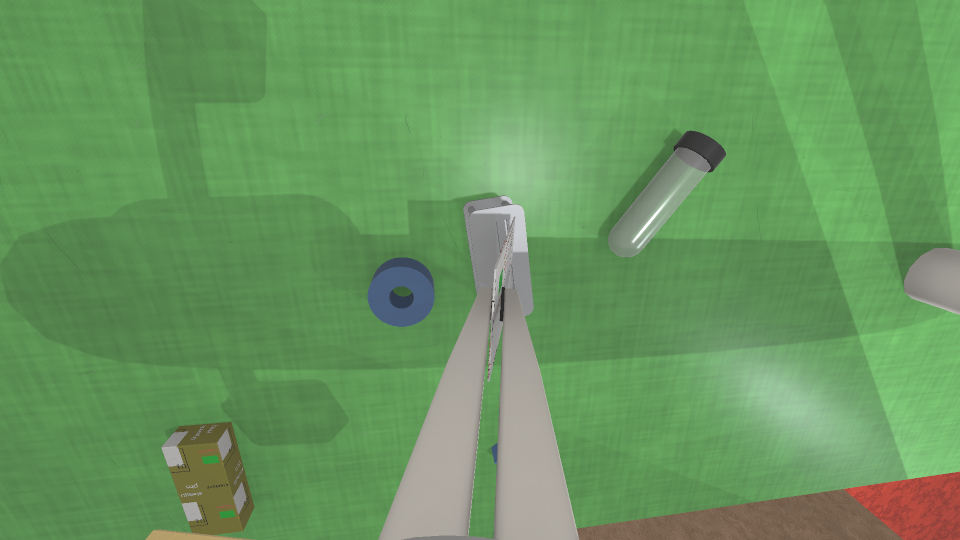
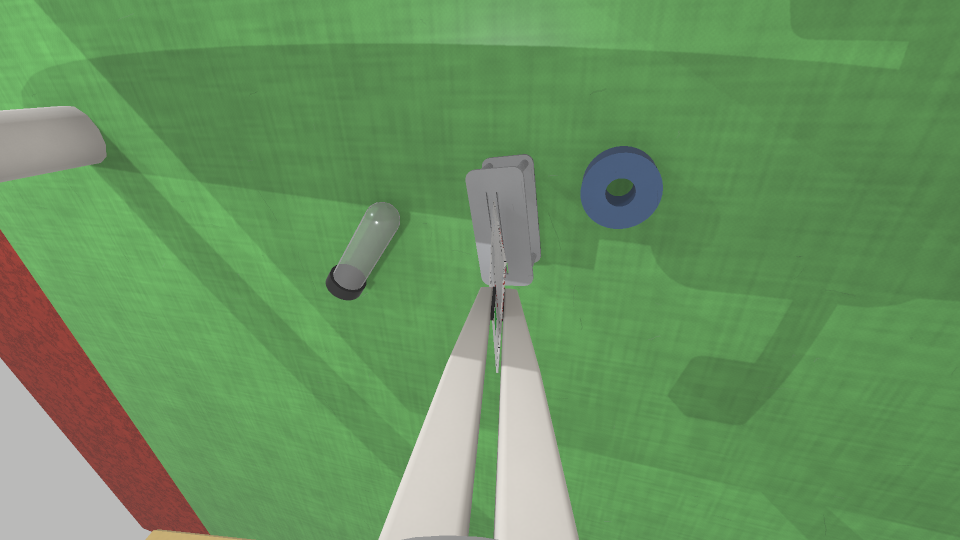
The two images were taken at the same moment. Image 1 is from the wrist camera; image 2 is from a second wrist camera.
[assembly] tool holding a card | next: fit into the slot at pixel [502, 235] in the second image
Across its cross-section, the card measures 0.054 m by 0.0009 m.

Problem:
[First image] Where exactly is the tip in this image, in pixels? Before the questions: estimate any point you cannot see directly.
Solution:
(511, 258)
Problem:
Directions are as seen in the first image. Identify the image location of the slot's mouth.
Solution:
(500, 263)
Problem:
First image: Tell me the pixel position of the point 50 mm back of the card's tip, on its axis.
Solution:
(501, 292)
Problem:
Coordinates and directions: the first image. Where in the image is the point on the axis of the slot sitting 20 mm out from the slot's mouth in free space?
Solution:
(507, 273)
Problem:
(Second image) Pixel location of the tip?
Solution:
(491, 243)
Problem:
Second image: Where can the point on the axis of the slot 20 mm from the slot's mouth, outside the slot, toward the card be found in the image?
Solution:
(494, 248)
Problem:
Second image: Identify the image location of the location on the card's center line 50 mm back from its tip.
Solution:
(496, 281)
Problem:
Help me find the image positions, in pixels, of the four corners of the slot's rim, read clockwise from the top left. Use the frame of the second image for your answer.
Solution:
(496, 193), (498, 193), (508, 273), (506, 273)
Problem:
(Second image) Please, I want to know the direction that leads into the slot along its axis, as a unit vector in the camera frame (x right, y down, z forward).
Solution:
[0.28, -0.47, 0.84]
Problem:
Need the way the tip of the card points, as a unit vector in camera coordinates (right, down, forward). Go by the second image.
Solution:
[-0.02, -0.45, 0.89]
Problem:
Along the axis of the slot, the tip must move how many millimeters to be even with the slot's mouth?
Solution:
4.9 mm
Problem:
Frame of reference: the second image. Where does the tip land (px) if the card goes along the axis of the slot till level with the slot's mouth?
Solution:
(493, 240)
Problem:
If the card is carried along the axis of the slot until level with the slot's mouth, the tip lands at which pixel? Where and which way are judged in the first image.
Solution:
(509, 256)
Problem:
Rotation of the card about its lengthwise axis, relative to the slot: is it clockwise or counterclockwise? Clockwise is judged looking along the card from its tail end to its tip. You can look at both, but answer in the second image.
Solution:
clockwise
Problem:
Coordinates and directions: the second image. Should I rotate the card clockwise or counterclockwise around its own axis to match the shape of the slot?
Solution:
counterclockwise
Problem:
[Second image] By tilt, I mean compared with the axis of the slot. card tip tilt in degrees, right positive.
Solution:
-17.4
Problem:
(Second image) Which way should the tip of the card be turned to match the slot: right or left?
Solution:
Right
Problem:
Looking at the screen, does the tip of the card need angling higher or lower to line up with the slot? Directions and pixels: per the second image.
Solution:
Higher
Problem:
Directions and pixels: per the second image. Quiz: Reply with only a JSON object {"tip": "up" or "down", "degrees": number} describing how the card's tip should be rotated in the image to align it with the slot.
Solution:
{"tip": "up", "degrees": 2.4}
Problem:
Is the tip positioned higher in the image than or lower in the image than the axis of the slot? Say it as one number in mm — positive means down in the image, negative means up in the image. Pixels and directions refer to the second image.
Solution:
4.2
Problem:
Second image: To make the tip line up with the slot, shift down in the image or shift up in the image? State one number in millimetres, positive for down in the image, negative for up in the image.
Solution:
-4.2
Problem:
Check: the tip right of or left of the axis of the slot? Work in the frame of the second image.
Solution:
left
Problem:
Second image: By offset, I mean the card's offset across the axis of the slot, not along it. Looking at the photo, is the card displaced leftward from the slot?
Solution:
Yes
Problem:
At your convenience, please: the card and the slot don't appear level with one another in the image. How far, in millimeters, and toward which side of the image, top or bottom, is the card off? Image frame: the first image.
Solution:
Toward the top, 4.1 mm
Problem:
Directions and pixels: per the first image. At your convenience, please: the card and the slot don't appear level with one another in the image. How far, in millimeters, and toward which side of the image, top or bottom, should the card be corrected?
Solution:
Toward the bottom, 4.1 mm
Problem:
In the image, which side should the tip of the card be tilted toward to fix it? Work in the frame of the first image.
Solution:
Left
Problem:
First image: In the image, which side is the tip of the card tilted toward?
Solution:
Right
